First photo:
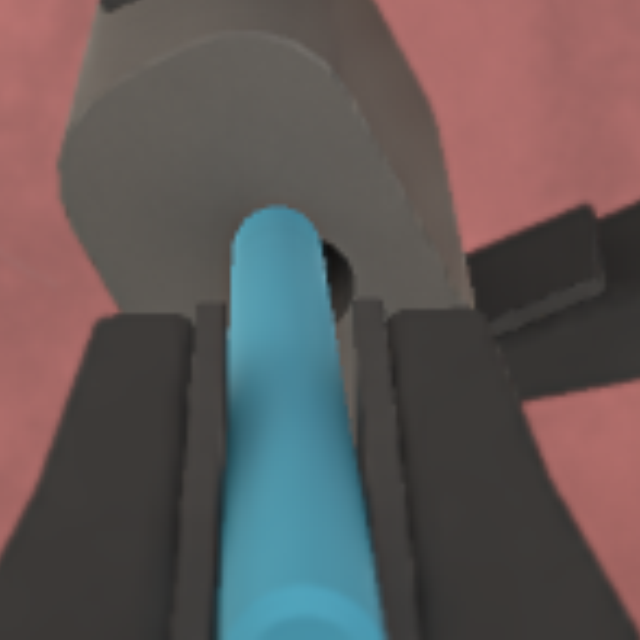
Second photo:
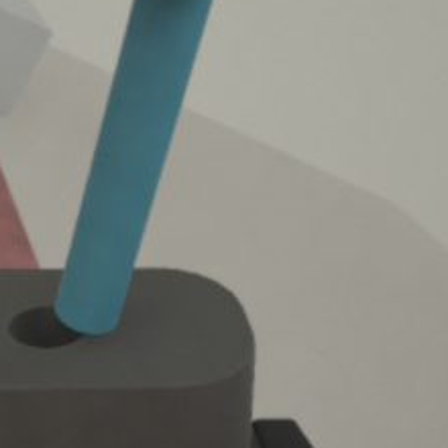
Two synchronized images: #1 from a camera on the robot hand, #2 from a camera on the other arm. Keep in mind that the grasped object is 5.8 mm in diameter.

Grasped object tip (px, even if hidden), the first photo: [276, 249]
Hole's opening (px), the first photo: [301, 285]
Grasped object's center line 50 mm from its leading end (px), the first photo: [297, 567]
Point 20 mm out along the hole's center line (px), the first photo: [307, 474]
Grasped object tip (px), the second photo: [84, 318]
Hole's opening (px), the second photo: [47, 326]
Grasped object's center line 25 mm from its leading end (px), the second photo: [155, 63]
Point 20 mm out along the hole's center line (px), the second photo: [43, 112]
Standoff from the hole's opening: 0.7 mm
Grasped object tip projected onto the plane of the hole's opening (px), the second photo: [84, 325]
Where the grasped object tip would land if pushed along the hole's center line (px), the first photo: [276, 244]

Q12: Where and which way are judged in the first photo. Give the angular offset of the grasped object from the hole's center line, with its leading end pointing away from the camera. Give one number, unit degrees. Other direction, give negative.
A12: 15

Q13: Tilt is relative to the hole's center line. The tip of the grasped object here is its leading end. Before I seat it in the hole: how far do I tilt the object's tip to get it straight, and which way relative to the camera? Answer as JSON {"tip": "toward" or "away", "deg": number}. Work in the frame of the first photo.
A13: {"tip": "toward", "deg": 15}

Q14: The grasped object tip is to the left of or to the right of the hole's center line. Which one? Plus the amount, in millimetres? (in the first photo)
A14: Left, 1.6 mm

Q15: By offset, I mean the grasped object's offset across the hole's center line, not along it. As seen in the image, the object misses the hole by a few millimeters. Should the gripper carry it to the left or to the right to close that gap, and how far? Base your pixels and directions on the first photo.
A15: To the right, 1.6 mm

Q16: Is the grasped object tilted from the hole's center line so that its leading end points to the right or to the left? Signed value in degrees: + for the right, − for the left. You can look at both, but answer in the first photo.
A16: -1

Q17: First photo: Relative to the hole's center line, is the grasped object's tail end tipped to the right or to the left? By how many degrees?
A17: Right, 1 deg

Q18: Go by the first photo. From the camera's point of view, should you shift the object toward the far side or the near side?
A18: The far side
